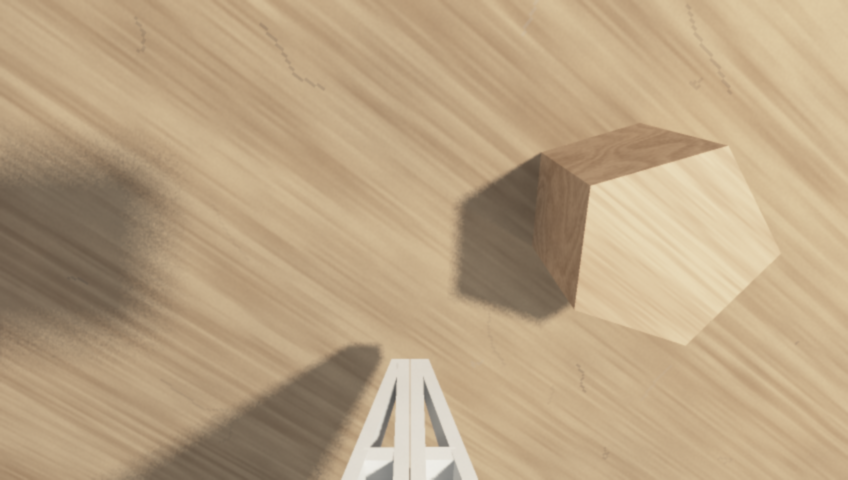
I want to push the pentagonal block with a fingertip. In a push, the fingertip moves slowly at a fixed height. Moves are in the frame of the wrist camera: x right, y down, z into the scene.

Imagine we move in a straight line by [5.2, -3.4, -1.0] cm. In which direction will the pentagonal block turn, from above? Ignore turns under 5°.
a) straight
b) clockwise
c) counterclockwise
a

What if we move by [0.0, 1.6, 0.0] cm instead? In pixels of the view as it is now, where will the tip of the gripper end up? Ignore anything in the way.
[410, 431]
